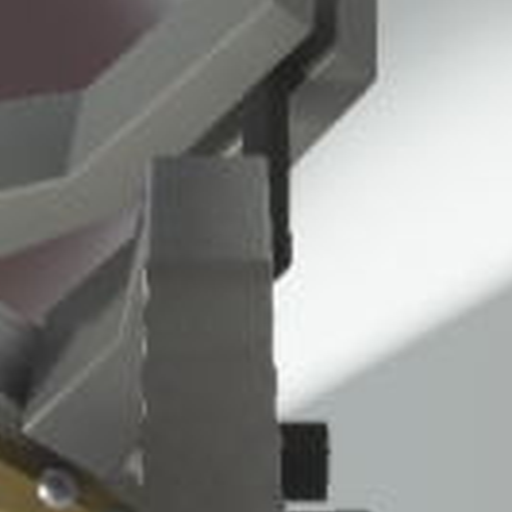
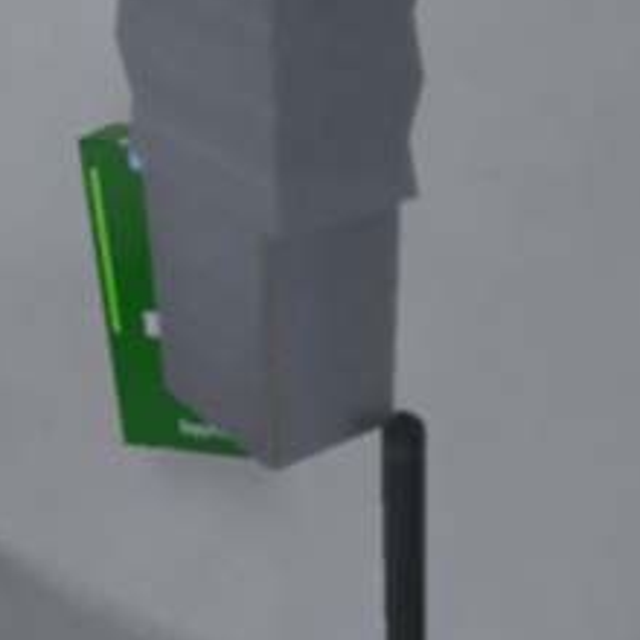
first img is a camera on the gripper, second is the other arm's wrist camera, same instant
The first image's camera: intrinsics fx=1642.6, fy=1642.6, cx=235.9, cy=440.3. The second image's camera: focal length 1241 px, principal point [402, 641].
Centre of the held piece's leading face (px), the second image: [278, 406]
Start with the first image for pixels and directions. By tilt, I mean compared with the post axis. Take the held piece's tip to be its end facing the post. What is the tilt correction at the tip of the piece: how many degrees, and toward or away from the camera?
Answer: 2° away from the camera
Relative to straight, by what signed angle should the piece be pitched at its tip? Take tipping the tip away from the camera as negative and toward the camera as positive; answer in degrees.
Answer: -2°
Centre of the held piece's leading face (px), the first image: [207, 215]
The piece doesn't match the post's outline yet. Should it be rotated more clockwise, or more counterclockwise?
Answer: It should be rotated more clockwise.
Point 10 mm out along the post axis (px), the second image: [401, 275]
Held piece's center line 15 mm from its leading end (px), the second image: [269, 169]
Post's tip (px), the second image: [403, 427]
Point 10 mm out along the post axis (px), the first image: [265, 353]
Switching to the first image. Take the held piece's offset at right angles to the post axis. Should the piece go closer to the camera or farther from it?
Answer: Farther
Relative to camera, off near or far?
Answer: Near
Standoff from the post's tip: 0 mm
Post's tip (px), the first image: [265, 276]
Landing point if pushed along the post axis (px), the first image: [207, 212]
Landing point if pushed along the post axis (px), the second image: [278, 412]
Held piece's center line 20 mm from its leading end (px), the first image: [209, 382]
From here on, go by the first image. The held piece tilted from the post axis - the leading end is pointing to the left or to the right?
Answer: Left
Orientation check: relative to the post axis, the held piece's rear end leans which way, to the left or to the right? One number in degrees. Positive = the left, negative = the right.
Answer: -2
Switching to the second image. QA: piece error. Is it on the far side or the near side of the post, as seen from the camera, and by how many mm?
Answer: Far side, 2 mm
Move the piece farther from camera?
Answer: No
